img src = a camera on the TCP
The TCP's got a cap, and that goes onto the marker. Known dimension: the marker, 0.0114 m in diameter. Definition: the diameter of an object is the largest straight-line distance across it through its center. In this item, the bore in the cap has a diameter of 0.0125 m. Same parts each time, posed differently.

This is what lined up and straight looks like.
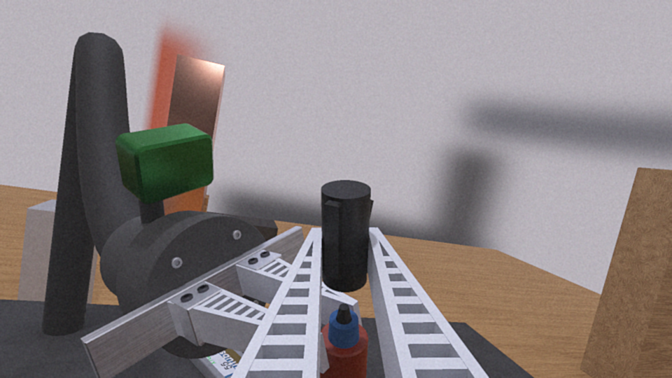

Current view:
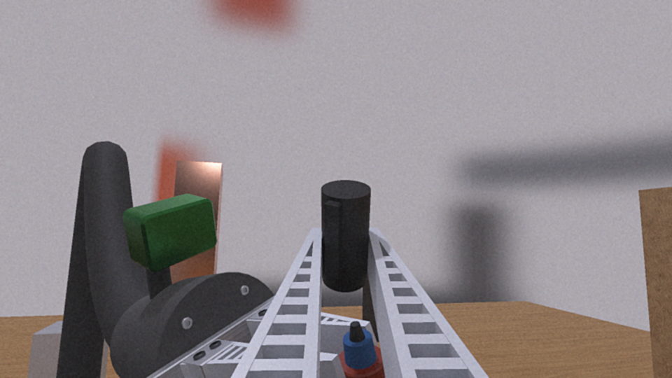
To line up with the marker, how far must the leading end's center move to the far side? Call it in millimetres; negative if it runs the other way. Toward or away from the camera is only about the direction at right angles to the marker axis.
1
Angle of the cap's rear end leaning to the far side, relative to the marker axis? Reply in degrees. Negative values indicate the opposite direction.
-13.2
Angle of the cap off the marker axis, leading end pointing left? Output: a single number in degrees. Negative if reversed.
8.8
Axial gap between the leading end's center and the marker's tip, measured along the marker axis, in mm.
17 mm

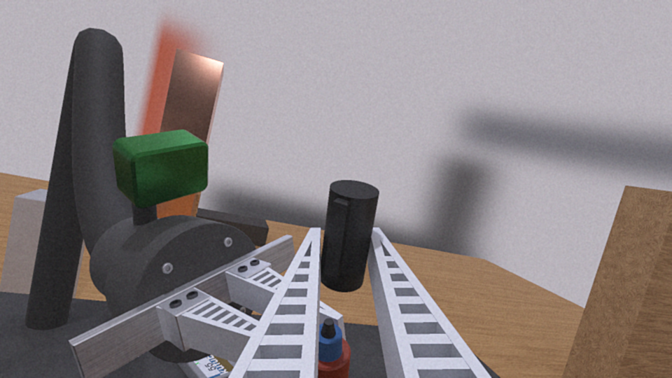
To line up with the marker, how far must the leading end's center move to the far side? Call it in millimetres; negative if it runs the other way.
1
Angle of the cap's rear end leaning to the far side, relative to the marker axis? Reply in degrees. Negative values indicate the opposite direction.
0.6
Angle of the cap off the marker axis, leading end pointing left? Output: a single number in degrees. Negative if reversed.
3.6
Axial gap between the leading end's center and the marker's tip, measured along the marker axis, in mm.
20 mm

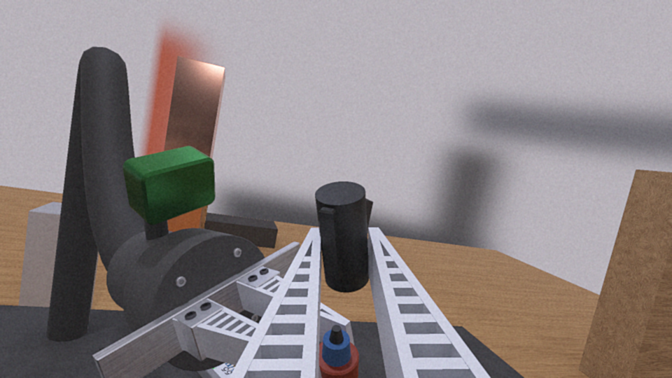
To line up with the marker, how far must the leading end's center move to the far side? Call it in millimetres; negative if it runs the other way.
4
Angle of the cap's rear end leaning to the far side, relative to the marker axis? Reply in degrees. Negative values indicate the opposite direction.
-5.0
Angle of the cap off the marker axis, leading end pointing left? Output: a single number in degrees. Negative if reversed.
-4.6
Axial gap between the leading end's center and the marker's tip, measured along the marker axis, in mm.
26 mm

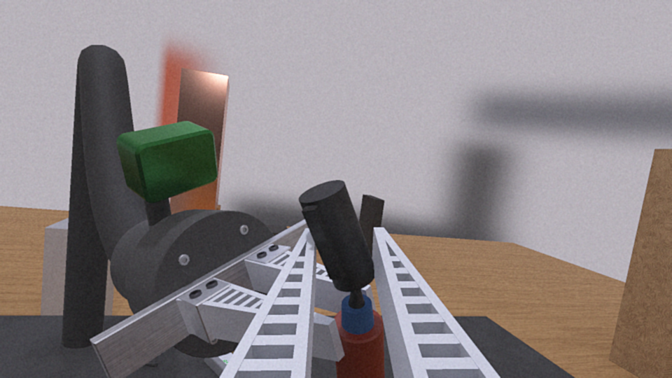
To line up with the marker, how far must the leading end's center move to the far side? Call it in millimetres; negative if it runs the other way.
-2
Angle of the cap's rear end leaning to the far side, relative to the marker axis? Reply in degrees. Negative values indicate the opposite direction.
1.8
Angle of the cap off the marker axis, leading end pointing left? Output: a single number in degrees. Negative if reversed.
-15.6
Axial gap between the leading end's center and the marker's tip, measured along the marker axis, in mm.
4 mm
